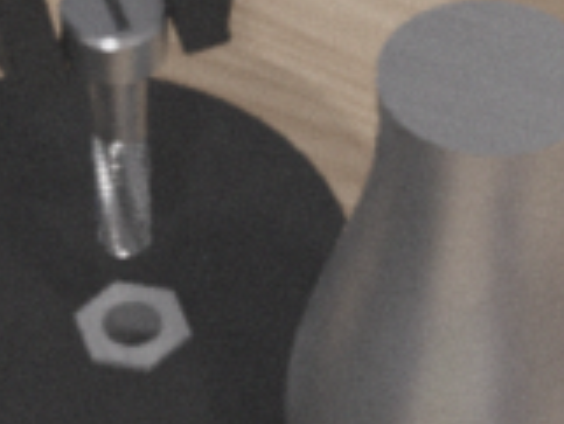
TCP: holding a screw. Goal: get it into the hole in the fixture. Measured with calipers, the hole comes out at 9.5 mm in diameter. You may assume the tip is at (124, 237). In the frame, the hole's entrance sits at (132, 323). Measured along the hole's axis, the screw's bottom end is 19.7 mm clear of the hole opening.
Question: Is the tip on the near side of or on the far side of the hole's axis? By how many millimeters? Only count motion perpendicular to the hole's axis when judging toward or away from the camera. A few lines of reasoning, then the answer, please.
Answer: Tip at (124, 237), hole at (132, 323)
Gap along the axis ≈ 19.7 mm
Pushed straight in, it lands at (128, 324)
Its miss has a component of 0.7 px to the near side
Scale that way ≈ 4.85 px/mm
Offset = 0.7 / 4.85 = 0.1 mm
So: Near side, 0.1 mm
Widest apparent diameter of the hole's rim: 61 px
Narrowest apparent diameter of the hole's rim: 46 px
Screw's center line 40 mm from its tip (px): (115, 47)
